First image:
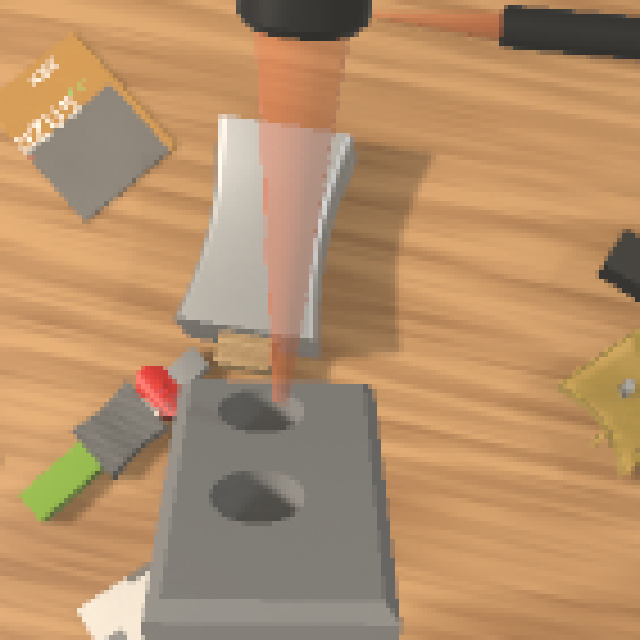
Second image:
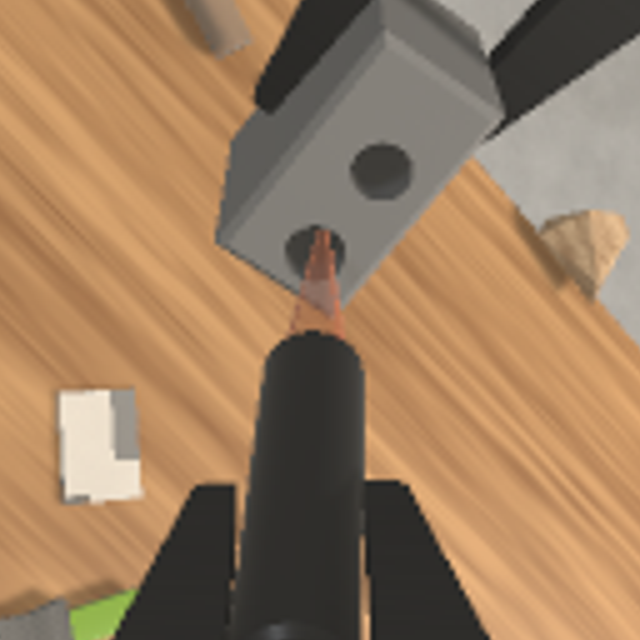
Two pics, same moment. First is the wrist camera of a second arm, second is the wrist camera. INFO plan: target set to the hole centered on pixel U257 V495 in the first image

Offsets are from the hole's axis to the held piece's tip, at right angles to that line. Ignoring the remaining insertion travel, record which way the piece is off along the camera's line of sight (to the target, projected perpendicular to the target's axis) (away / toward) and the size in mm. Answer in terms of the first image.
Away, 12 mm
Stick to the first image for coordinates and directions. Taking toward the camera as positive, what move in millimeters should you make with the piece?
12 mm
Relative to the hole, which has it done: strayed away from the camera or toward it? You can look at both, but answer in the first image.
away
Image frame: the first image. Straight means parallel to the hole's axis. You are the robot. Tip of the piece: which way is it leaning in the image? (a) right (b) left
b
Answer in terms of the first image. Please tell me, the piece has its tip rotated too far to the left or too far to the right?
Too far to the left.
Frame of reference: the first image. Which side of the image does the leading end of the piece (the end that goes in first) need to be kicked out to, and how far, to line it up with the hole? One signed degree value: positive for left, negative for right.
-2°
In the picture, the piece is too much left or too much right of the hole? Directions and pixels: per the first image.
Too much right
